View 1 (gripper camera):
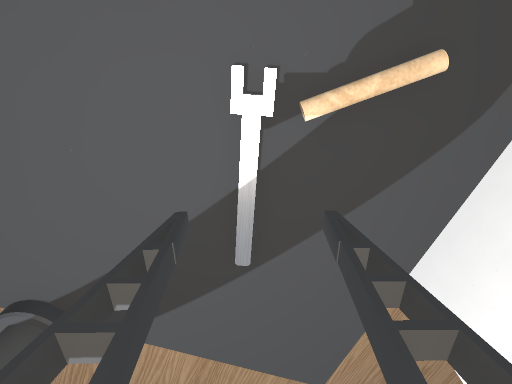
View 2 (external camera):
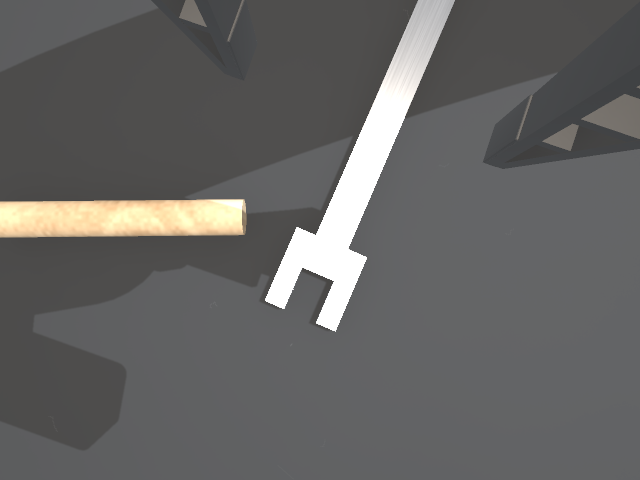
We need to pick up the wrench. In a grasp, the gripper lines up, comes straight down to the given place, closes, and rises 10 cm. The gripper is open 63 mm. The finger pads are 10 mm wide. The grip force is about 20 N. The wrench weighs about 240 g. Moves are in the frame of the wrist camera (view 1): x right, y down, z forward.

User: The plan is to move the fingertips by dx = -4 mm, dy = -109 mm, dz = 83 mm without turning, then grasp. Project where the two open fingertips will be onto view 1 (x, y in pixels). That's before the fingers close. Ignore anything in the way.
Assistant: (209, 65) and (292, 65)

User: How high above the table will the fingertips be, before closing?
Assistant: 7 mm

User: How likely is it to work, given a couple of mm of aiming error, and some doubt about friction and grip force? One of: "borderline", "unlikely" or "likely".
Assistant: borderline

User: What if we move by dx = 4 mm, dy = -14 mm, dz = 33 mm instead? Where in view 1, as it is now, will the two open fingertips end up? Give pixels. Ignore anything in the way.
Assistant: (208, 190) and (316, 189)

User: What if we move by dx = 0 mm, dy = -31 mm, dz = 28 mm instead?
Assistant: (200, 162) and (311, 161)

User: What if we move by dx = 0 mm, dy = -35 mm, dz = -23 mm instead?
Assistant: (173, 136) and (336, 135)

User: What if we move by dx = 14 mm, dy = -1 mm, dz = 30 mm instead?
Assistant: (224, 213) and (334, 212)
